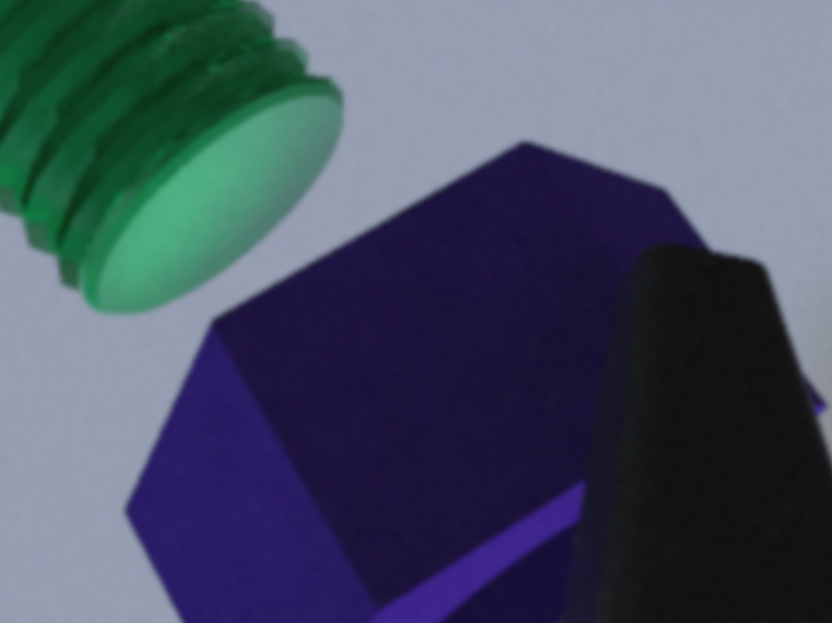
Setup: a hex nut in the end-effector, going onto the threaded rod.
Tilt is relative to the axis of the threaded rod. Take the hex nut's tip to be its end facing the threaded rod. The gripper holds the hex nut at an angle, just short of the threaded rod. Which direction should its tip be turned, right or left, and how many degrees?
Left, 9 degrees

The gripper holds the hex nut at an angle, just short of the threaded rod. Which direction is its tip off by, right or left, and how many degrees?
Right, 9 degrees

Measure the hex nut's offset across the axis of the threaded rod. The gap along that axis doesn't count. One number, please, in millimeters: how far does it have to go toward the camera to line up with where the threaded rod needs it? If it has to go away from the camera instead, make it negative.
+3 mm

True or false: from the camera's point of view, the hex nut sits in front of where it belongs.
False

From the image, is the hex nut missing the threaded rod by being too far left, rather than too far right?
No

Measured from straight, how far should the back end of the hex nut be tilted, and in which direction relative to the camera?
8°, away from the camera

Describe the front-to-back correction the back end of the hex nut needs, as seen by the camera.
Leaning away from the camera

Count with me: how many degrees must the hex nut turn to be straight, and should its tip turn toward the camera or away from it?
8 degrees, toward the camera.
